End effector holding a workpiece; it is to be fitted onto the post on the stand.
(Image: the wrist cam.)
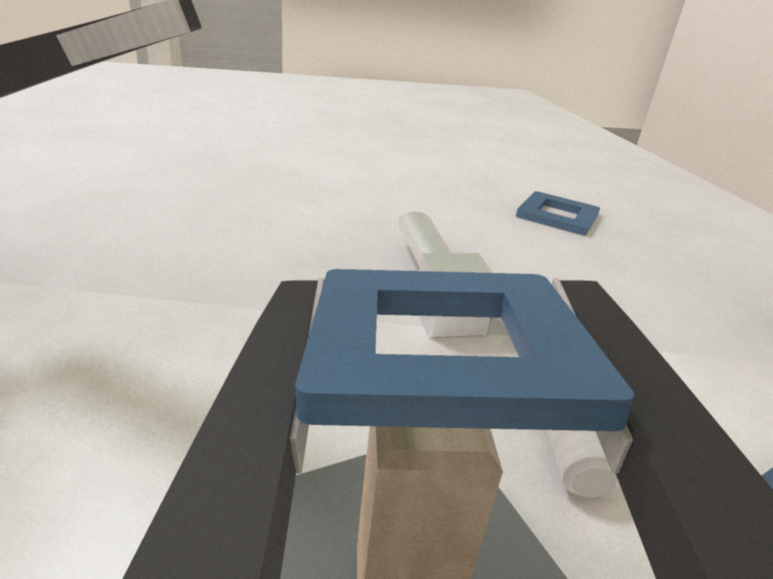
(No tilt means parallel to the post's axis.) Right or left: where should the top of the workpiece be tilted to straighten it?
right
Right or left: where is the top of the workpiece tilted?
left
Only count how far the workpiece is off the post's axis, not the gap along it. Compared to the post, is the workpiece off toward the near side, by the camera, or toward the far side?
Toward the far side, 4 mm.
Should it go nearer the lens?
Yes
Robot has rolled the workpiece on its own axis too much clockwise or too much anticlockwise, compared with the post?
clockwise
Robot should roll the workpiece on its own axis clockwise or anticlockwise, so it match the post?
anticlockwise
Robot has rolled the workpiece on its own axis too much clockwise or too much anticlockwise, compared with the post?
clockwise
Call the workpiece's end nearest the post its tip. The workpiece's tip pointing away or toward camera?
toward
